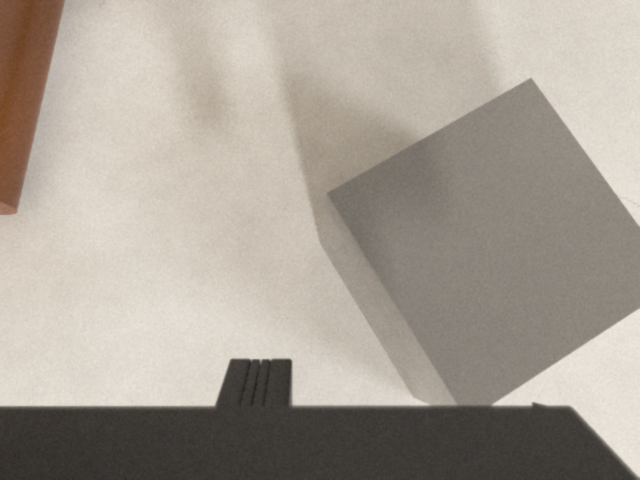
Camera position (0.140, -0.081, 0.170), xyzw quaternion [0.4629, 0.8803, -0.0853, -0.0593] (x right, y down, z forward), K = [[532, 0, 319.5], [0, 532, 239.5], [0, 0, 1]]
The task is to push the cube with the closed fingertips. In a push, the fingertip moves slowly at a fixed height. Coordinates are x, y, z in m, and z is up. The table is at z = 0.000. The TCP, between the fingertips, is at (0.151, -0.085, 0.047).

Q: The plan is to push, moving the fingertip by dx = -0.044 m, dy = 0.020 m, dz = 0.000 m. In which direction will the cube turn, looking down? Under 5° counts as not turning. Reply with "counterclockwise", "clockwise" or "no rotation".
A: no rotation
